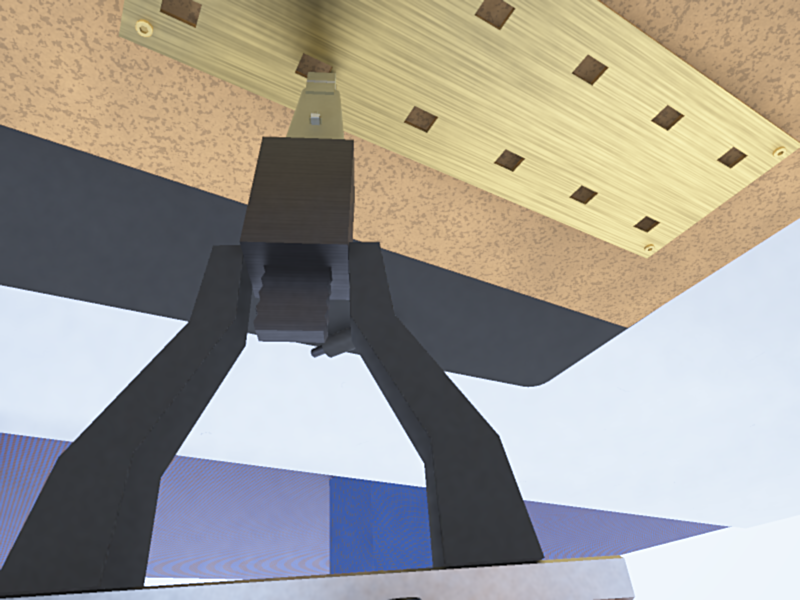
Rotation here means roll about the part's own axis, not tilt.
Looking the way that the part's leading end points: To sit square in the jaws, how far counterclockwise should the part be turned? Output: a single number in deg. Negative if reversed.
1
